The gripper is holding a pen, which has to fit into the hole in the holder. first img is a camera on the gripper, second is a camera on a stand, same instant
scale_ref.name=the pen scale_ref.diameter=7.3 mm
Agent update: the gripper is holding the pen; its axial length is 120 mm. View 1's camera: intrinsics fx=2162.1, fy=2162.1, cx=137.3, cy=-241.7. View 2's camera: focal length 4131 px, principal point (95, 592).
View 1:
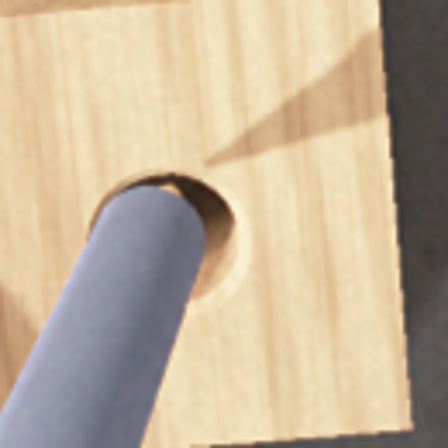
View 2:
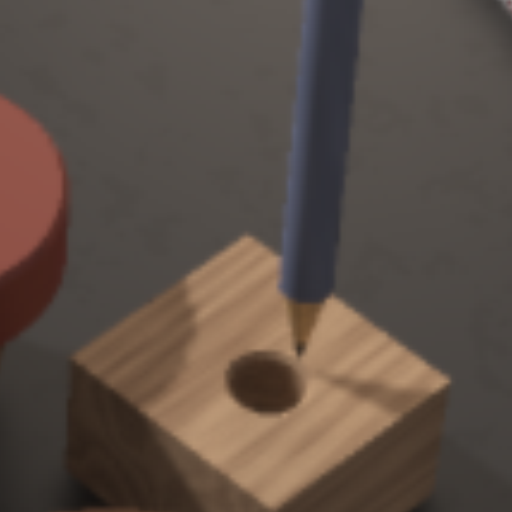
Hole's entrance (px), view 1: (169, 244)
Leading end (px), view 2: (299, 355)

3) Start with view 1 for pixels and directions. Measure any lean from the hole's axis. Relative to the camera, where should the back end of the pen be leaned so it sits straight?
Away from the camera

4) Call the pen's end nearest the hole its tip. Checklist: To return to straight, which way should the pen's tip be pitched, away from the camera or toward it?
The tip should be pitched 7° toward the camera.
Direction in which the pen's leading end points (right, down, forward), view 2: [-0.05, 0.76, 0.65]
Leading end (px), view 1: (171, 189)

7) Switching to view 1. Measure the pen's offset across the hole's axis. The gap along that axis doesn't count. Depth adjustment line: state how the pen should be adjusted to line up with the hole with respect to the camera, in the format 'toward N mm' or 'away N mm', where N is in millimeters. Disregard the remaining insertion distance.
away 5.2 mm
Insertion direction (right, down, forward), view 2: [-0.04, 0.64, 0.77]
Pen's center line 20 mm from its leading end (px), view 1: (132, 284)
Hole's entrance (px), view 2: (268, 382)
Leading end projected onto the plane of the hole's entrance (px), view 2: (298, 366)
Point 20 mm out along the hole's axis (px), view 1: (169, 380)
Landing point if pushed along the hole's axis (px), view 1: (171, 177)
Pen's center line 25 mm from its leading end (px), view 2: (314, 204)
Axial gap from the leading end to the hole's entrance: 2.1 mm
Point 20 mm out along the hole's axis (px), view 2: (279, 278)

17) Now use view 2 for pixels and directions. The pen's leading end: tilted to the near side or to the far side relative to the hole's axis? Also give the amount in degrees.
10° to the near side

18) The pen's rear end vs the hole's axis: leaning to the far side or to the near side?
Far side

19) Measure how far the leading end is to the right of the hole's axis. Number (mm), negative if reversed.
+3.7
